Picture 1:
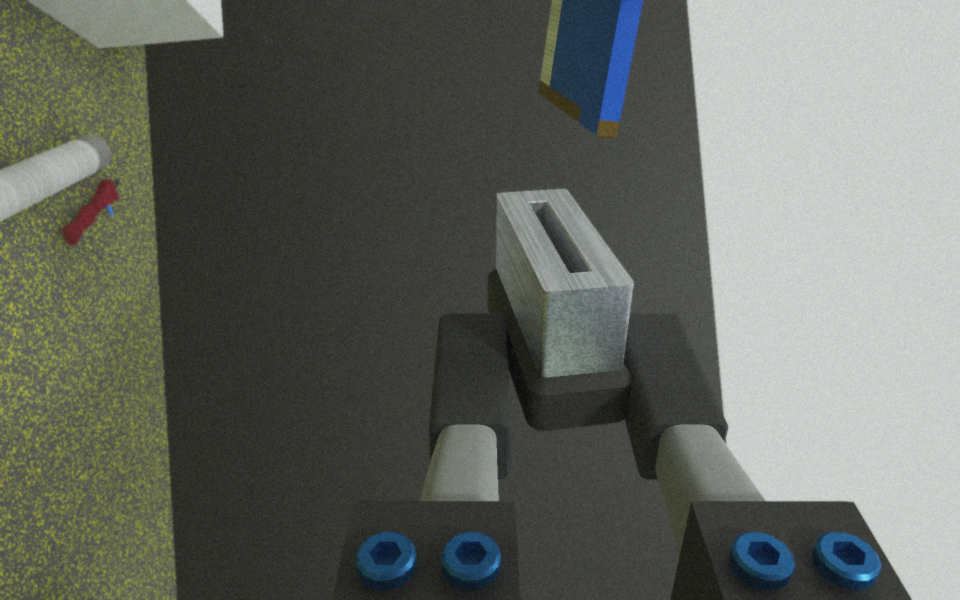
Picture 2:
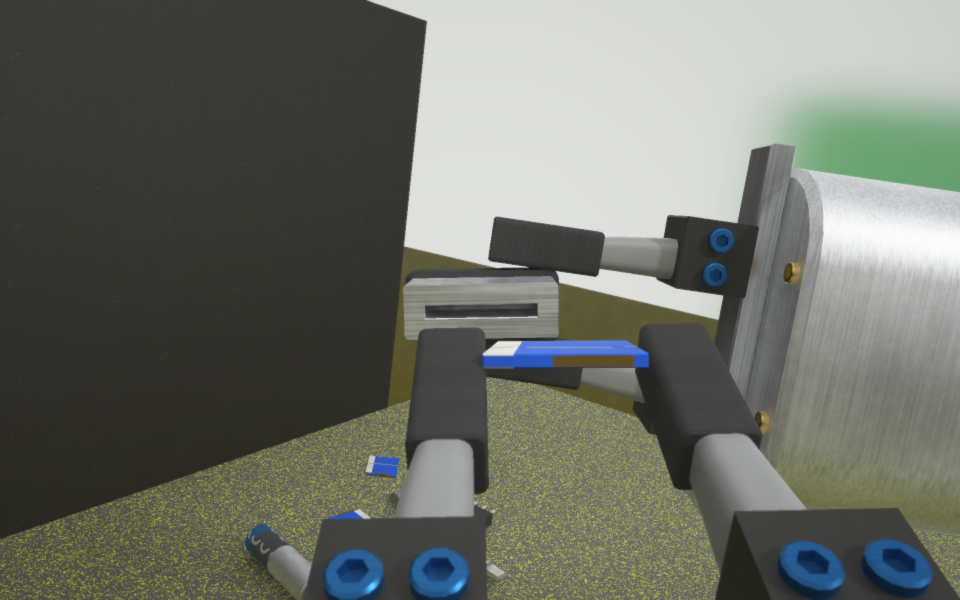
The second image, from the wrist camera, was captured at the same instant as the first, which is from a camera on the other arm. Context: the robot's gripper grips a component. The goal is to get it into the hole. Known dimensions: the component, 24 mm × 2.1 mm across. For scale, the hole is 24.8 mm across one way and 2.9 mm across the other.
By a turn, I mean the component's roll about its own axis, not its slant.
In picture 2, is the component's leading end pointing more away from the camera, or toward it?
away
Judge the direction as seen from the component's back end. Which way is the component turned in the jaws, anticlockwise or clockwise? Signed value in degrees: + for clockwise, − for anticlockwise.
+0.5
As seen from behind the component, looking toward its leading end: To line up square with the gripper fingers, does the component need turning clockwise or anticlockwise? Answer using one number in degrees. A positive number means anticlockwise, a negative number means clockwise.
+0.5
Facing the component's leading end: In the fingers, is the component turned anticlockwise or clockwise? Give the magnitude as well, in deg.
anticlockwise, 0.5°
